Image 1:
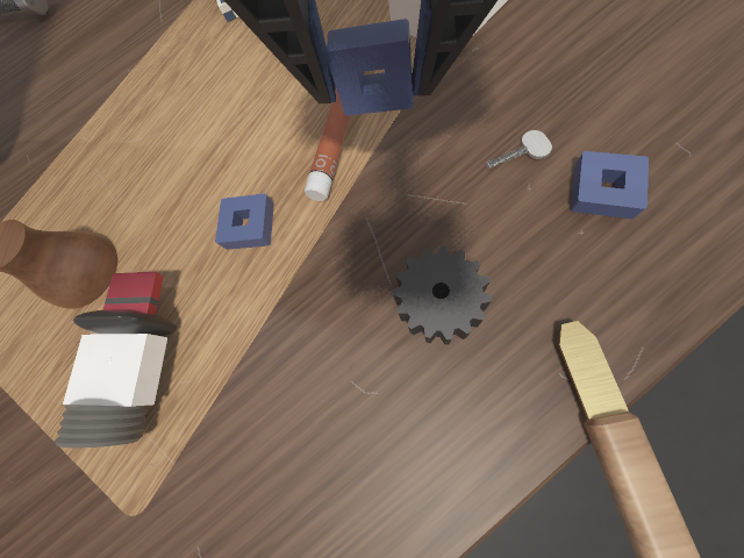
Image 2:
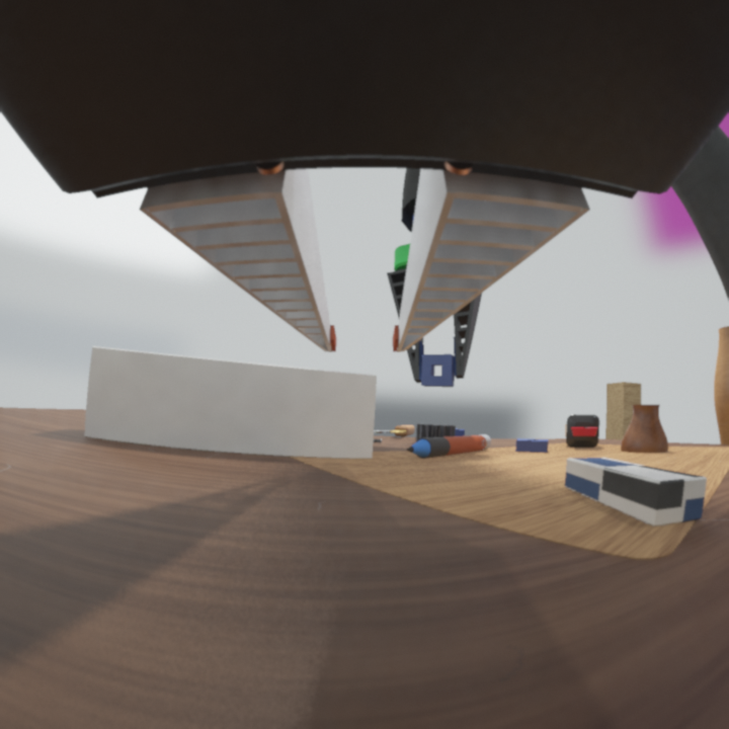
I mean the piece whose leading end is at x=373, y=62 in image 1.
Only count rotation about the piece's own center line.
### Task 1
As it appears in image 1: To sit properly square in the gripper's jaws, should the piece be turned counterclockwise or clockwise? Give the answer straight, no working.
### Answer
Clockwise
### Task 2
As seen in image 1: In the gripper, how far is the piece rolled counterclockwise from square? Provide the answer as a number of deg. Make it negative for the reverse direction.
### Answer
+7
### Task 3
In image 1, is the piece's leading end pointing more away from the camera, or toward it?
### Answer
Away
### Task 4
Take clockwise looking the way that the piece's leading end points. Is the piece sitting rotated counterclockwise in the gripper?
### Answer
Yes
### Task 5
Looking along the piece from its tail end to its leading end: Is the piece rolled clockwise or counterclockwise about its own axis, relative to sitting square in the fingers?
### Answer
Counterclockwise
